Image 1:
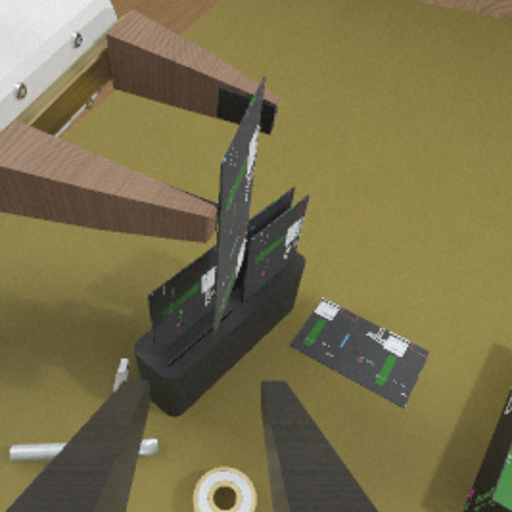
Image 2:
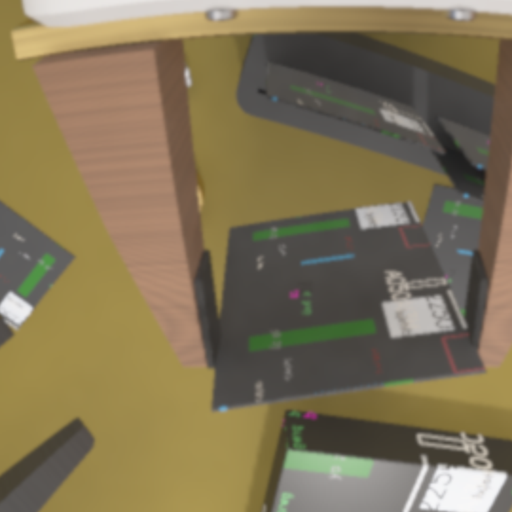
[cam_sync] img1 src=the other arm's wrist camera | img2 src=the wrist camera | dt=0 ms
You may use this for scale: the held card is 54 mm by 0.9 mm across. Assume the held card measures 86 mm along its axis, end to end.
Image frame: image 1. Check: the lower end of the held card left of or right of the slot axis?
Right
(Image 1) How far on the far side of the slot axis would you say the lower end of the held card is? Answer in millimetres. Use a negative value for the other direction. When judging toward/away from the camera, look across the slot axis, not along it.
-13.3
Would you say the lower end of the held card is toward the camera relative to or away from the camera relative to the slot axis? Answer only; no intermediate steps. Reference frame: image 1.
Toward
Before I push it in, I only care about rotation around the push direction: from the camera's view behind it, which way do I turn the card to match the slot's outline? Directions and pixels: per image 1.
Clockwise
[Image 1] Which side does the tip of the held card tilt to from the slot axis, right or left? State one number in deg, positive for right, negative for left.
0
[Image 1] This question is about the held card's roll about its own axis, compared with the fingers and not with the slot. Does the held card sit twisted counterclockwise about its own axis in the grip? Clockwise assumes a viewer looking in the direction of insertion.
Yes
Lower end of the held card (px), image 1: x=229, y=294
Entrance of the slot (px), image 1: x=201, y=336
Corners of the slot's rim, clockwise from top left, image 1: x=168, y=363, x=230, y=310, x=232, y=312, x=170, y=365
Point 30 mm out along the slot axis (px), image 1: x=202, y=304
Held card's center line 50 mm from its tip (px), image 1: x=237, y=208
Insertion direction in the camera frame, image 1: [-0.05, 0.57, 0.82]
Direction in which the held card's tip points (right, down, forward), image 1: [-0.05, 0.58, 0.82]
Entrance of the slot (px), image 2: x=332, y=111
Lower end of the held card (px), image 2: x=320, y=214
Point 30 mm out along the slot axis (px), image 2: x=339, y=135
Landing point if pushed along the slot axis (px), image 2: x=310, y=156
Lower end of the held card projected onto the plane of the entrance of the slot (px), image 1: x=223, y=357
